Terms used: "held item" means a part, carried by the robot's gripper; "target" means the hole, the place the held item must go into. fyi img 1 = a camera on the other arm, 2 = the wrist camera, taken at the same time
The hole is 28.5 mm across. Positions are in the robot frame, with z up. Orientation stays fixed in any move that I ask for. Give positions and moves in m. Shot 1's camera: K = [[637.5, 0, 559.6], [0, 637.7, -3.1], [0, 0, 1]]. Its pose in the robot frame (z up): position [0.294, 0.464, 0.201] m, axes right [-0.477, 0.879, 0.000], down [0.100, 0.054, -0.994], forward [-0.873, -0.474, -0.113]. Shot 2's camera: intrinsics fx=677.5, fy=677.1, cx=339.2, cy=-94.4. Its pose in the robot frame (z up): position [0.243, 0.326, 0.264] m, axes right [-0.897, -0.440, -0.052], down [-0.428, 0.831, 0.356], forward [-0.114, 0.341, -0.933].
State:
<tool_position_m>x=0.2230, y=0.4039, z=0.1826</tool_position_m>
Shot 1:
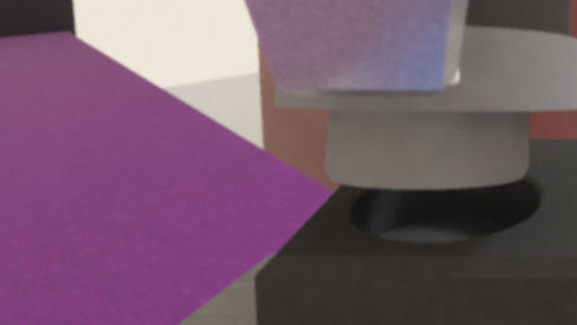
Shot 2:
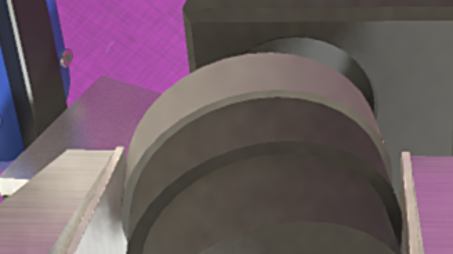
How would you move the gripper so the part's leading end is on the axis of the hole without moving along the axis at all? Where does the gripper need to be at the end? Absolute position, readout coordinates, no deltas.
x=0.2157, y=0.4011, z=0.1824
